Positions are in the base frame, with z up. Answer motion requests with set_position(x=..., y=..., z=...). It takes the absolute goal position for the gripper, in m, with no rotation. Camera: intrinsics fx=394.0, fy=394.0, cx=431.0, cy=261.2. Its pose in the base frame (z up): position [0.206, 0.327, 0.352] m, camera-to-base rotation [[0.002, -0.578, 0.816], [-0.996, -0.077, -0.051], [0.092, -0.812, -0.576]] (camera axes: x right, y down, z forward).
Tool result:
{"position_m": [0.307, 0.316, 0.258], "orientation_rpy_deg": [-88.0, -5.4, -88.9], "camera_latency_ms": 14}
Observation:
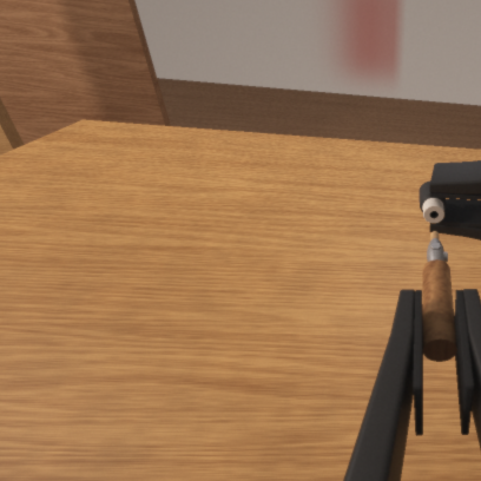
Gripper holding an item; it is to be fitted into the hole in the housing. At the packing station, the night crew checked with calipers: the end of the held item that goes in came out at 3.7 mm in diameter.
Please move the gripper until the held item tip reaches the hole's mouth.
set_position(x=0.322, y=0.316, z=0.260)
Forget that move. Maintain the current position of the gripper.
set_position(x=0.307, y=0.316, z=0.258)
